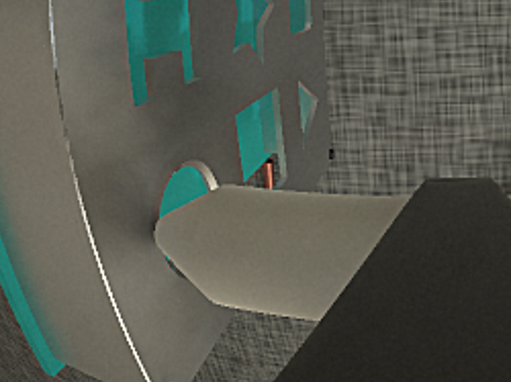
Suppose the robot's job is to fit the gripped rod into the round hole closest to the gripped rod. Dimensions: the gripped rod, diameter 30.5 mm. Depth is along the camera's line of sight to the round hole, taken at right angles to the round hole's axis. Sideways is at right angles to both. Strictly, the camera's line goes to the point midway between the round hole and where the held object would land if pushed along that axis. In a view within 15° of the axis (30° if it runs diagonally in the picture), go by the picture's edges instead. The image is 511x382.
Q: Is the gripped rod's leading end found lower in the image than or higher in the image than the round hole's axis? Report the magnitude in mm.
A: Lower, 5.2 mm

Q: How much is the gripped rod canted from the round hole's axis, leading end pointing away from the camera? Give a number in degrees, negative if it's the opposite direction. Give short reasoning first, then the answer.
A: Leading end at [164, 232]
50 mm back along its center line: [353, 259]
If it were straight, that would be at [353, 259]
The difference has a component of 0.0 px away from the camera
At about 0.93 px/mm, that's 0.0 / 0.93 = 0.0 mm
Its rear end leans asin(0.0 / 50) = 0° that way
Answer: 0

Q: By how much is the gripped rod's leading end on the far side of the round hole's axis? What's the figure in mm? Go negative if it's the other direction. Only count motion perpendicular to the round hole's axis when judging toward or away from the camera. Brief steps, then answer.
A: Leading end at [164, 232], round hole at [193, 219]
Gap along the axis ≈ 2.4 mm
Pushed straight in, it lands at [156, 230]
Its miss has a component of 35.5 px toward the camera
Scale that way ≈ 1.91 px/mm
Offset = 35.5 / 1.91 = 18.6 mm
Answer: -18.6
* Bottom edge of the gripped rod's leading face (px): [162, 249]
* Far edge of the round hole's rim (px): [217, 225]
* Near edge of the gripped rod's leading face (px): [154, 230]
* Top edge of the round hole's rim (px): [199, 167]
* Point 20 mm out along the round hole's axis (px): [254, 229]
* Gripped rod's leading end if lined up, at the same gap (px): [200, 221]
